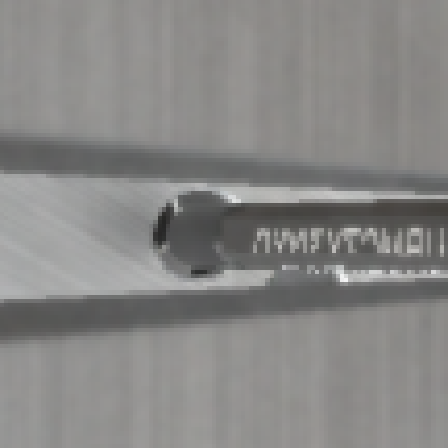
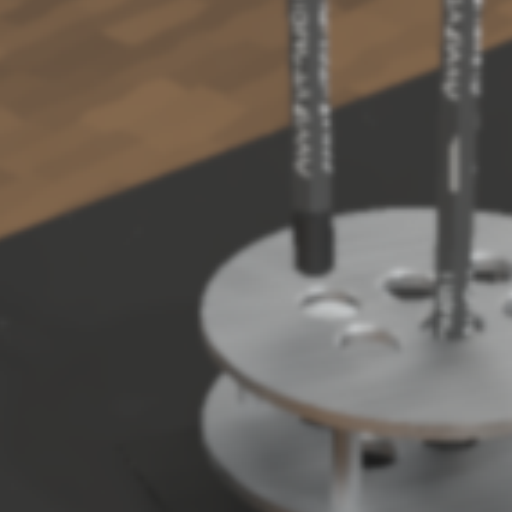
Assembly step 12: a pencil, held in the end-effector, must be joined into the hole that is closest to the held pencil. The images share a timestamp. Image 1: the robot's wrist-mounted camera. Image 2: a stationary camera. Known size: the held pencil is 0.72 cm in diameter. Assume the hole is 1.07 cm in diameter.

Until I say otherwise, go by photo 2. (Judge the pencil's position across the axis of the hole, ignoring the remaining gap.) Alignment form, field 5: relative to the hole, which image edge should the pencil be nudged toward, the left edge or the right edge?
Right edge

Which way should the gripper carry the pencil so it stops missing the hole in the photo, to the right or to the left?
It should carry it to the right.

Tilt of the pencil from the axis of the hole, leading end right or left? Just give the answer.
Right

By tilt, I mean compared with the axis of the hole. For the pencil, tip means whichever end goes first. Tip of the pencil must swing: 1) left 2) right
1

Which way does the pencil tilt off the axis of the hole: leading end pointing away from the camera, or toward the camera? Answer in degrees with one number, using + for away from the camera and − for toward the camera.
-7.4

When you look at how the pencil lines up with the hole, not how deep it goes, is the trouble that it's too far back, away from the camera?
No

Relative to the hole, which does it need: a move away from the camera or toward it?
away
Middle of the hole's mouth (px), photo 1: (203, 234)
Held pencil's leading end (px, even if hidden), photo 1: (194, 236)
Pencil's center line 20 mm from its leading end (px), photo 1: (290, 236)
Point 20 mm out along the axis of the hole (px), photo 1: (279, 252)
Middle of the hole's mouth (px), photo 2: (329, 302)
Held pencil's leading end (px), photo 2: (314, 272)
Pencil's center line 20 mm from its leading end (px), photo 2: (311, 161)
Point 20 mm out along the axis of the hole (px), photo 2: (330, 198)
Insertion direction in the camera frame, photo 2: [0.02, 0.90, 0.44]
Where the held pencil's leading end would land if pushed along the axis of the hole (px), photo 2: (314, 310)
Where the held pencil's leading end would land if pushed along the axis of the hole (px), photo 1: (167, 230)
